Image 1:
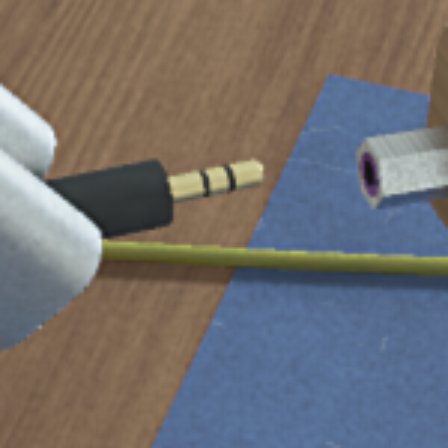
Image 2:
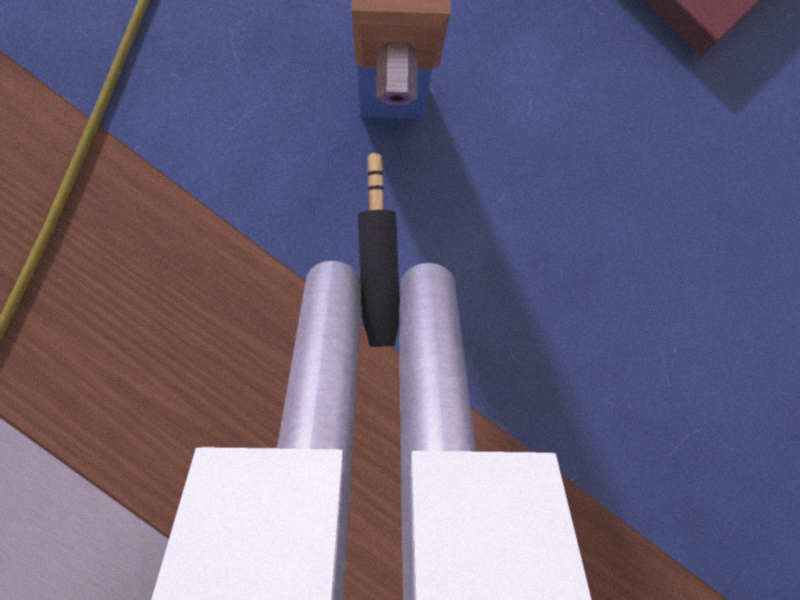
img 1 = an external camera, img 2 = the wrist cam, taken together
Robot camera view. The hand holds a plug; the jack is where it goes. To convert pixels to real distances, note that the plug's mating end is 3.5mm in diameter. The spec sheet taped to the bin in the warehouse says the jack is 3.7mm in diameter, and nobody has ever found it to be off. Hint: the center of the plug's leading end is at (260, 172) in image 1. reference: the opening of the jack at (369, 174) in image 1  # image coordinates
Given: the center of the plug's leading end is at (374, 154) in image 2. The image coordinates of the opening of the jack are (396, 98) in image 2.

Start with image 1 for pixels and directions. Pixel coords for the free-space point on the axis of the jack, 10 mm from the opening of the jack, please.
(298, 185)

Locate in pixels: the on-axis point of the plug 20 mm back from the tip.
(117, 201)

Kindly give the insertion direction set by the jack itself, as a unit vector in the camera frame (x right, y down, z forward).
[0.96, -0.14, 0.24]

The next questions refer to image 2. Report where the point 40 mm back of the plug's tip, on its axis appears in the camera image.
(381, 325)

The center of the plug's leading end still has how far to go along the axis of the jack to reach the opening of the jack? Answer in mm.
13 mm

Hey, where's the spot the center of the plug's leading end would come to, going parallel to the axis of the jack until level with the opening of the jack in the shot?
(375, 98)

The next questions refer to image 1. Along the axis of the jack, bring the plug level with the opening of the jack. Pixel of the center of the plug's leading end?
(355, 156)

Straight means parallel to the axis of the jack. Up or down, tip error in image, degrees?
Up 2°

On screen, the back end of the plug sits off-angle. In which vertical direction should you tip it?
Up

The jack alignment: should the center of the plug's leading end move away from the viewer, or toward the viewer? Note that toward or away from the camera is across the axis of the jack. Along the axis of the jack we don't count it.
toward

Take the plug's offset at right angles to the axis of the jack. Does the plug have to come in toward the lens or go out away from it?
in

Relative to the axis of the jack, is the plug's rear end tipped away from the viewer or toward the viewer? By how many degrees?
toward, 3 degrees

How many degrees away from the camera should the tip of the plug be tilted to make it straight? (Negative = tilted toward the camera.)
-3°

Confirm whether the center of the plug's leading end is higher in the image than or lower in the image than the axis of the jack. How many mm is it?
higher, 3 mm

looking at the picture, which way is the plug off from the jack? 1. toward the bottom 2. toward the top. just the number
2

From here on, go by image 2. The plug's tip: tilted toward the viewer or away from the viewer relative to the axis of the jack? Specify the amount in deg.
0 degrees
